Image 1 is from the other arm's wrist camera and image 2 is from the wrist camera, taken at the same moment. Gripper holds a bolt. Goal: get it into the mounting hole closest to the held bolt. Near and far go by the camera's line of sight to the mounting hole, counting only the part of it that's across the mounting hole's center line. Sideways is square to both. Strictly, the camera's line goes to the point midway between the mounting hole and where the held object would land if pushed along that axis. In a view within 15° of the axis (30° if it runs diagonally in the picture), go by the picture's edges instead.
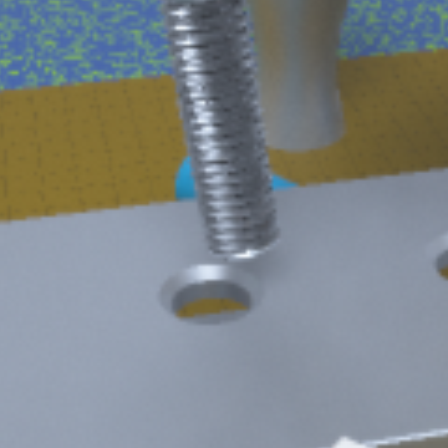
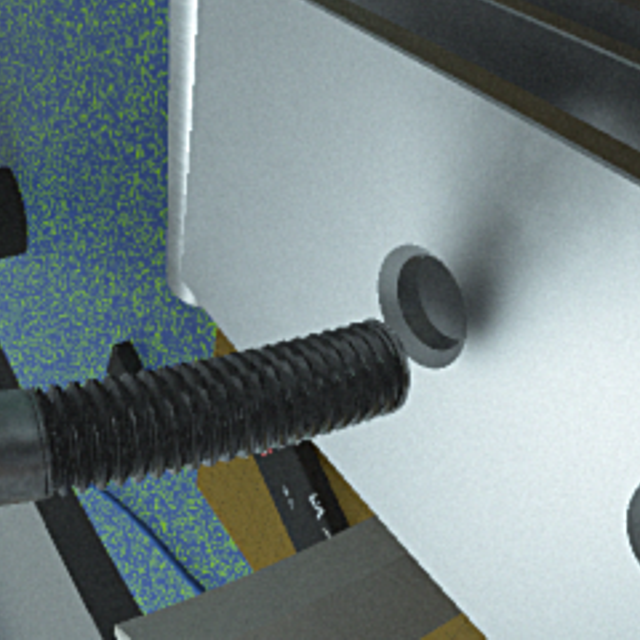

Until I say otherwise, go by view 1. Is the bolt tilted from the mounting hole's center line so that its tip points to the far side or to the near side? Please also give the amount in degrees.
2° to the near side

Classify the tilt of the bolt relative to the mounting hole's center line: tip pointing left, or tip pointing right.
Right

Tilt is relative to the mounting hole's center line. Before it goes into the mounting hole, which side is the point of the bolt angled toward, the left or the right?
It's angled toward the right.
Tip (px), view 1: (242, 240)
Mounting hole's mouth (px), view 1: (211, 293)
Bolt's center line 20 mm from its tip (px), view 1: (222, 121)
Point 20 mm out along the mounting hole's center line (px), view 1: (205, 183)
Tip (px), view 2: (382, 366)
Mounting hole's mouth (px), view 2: (419, 307)
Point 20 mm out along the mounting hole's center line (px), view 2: (287, 361)
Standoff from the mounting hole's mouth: 10 mm
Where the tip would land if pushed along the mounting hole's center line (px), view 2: (444, 337)
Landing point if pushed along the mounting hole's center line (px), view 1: (244, 292)

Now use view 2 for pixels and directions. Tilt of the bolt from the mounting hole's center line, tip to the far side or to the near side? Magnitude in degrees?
2° to the near side

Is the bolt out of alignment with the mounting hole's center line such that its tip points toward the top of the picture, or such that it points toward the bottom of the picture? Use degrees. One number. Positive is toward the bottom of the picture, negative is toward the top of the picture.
+6

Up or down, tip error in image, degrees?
Down 6°
